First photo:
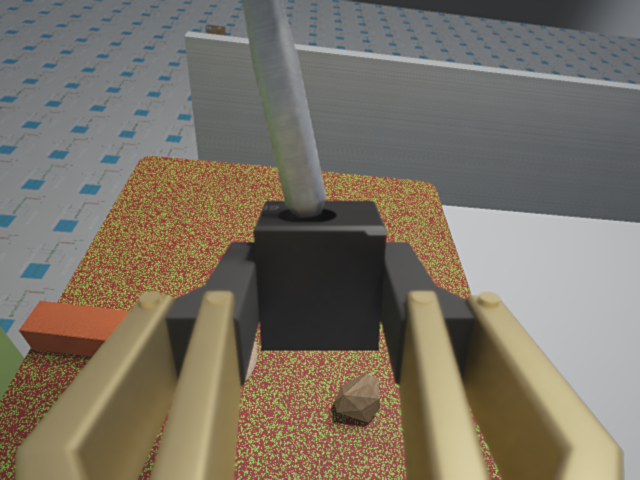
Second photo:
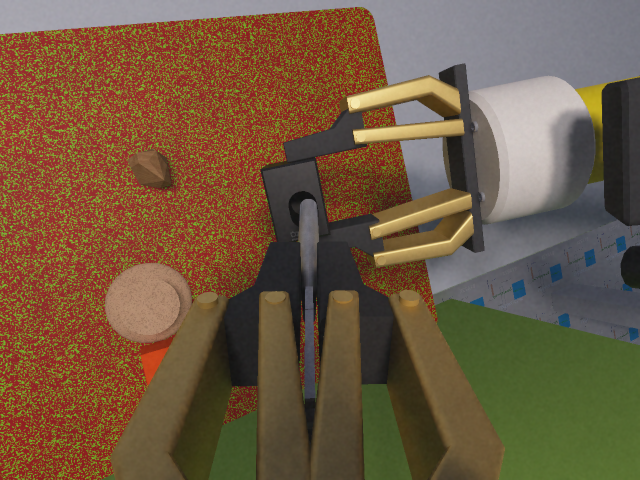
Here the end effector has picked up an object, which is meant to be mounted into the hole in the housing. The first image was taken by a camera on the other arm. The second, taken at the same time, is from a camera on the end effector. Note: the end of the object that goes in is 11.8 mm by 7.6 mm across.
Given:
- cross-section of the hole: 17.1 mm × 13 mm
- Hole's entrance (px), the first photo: (307, 214)
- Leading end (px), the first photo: (308, 214)
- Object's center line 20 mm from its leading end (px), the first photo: (293, 144)
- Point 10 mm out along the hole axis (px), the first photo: (306, 181)
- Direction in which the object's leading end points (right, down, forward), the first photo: [0.20, 0.93, 0.32]
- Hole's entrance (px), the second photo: (303, 209)
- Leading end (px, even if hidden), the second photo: (308, 208)
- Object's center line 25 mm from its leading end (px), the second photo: (308, 230)
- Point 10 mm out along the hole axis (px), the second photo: (304, 213)
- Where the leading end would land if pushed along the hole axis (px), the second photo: (308, 207)
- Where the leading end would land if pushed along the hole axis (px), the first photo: (308, 217)
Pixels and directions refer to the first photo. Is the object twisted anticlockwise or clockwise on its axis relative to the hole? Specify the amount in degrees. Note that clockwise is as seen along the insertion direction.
Clockwise, 11°
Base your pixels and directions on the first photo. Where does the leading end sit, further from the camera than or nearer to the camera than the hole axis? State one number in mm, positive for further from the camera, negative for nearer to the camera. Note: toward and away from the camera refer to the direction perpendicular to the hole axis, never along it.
-2
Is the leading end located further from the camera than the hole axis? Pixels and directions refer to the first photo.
No
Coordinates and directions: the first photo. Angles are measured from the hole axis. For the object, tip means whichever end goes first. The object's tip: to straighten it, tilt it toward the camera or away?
Away, by 4°.
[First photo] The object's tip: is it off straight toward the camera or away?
Toward, by 4°.
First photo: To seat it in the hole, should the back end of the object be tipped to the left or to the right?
right
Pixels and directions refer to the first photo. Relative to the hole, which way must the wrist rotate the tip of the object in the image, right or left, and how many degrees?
Left, 11 degrees
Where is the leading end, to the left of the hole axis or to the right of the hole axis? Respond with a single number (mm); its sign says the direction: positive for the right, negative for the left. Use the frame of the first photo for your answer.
0
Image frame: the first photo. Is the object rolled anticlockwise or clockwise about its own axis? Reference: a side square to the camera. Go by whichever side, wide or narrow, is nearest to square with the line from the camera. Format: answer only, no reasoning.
Clockwise
